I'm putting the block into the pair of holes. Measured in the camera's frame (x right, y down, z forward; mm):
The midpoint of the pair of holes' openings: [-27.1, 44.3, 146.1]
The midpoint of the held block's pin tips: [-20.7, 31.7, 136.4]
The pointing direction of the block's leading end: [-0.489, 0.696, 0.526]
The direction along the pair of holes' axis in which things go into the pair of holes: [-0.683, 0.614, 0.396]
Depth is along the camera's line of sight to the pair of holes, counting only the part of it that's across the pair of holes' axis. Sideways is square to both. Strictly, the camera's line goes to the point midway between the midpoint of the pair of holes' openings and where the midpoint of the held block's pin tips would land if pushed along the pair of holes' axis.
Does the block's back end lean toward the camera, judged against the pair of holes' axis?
yes
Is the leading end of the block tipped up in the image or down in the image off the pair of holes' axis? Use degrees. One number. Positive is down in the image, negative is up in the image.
+10
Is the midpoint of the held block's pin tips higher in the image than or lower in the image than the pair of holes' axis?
higher
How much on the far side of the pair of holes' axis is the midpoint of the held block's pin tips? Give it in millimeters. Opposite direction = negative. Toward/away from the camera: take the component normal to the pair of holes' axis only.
-4.3
